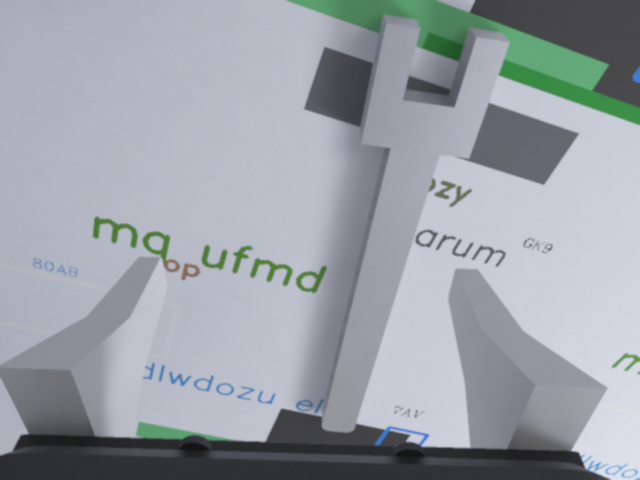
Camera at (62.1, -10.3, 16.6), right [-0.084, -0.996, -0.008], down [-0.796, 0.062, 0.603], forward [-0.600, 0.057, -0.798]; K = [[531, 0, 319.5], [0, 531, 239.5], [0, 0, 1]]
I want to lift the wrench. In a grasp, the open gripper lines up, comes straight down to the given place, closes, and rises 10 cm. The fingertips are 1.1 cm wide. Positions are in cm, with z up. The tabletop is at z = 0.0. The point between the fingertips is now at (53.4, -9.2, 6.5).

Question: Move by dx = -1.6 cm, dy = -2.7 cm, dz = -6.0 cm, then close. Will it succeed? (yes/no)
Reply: yes

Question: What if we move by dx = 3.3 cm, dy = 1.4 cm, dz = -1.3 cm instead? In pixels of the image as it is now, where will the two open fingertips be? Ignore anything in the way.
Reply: (81, 131) and (389, 143)

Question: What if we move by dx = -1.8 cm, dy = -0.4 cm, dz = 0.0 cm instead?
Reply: (196, 322) and (462, 331)

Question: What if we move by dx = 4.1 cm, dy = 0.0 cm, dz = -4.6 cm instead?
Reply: (166, 48) and (429, 60)
